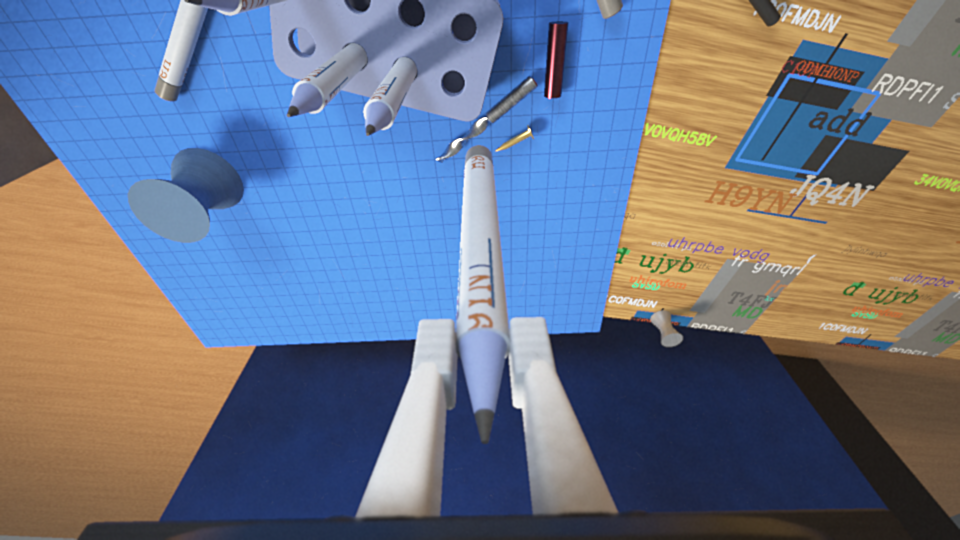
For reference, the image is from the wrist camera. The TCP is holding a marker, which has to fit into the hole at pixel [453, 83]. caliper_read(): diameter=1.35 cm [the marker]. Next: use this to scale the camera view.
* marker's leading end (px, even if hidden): [478, 157]
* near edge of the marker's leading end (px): [480, 146]
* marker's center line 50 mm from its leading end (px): [479, 203]
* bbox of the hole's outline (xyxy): [441, 70, 465, 96]
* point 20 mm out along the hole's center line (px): [451, 92]
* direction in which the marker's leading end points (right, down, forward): [-0.01, -0.60, 0.80]
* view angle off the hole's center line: 13.9 degrees
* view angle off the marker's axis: 20.3 degrees
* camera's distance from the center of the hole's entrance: 27.1 cm
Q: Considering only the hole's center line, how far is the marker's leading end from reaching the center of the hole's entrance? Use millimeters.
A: Hard to tell when looking along the axis: about 57 to 85 mm. A side view would help.
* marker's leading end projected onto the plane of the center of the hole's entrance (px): [478, 109]
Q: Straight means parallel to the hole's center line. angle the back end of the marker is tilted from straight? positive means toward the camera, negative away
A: +2.7°
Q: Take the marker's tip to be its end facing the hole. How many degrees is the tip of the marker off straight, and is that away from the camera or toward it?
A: 2.7°, away from the camera
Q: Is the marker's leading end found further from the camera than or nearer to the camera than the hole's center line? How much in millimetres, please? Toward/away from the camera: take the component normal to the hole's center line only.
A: further, 14.0 mm
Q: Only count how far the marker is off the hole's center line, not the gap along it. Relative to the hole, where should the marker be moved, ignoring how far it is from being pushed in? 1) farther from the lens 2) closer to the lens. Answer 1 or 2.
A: 2
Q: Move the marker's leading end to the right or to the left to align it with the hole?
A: left
